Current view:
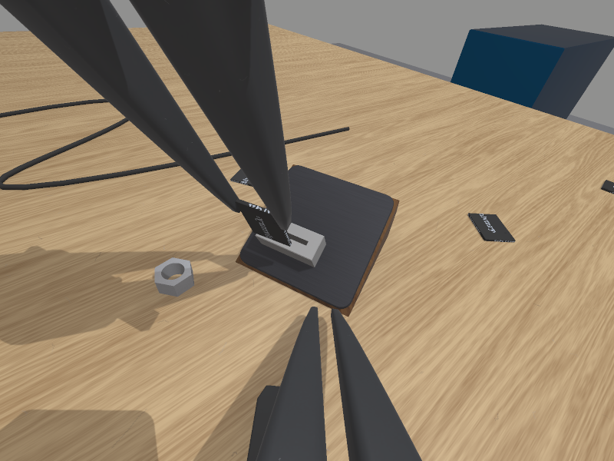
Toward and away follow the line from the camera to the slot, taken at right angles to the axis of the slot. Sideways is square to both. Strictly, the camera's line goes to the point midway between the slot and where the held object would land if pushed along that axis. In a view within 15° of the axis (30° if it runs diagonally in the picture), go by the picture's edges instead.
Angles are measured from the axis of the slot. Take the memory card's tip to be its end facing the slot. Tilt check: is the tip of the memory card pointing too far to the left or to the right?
left
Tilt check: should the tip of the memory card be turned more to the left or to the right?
right
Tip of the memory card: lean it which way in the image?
Right
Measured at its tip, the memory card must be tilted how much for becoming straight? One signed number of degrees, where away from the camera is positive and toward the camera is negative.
+4°
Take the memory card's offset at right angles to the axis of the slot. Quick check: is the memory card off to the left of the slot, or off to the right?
It's off to the left.
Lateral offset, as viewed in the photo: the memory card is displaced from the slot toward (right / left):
Left
